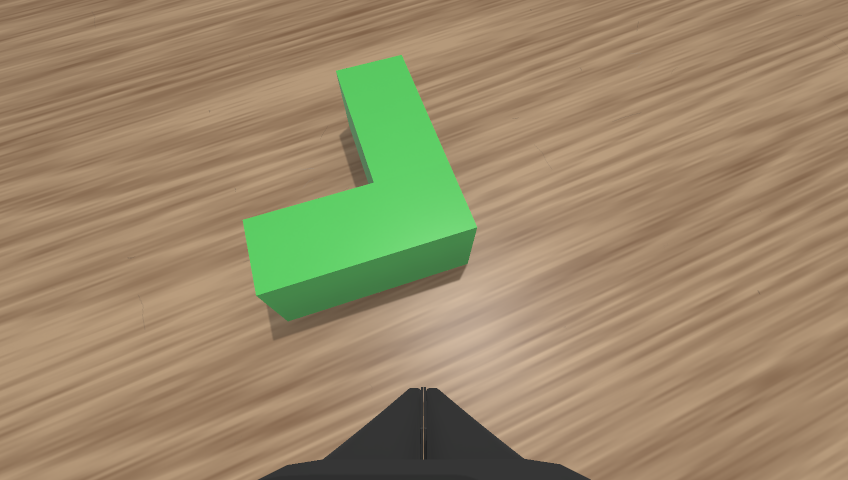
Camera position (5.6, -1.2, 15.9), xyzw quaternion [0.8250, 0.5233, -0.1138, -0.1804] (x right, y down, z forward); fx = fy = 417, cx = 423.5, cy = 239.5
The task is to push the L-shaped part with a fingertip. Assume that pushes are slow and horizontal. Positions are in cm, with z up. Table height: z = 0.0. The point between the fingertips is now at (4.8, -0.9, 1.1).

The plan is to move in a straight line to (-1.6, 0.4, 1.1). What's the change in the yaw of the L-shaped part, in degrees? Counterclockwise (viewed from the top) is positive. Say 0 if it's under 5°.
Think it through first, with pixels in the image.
The push goes from (423, 402) to (382, 228).
In the image, it goes mostly up.
The center of mass is at (377, 196). Projected to the push's height, it's at (379, 203).
The push's line passes through the center of mass.
Pushing up, through the center of mass, slides it with almost no turn.
Answer: 0

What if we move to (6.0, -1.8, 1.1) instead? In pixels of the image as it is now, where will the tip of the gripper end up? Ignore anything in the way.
(413, 450)

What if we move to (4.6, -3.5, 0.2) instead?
(352, 432)
